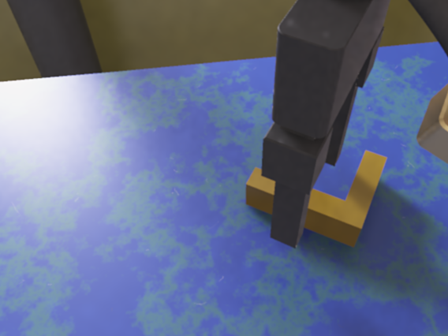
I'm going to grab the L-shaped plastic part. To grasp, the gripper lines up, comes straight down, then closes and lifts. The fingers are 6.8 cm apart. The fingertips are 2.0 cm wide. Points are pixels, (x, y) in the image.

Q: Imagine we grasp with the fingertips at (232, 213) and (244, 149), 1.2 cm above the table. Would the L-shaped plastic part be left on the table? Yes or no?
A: Yes
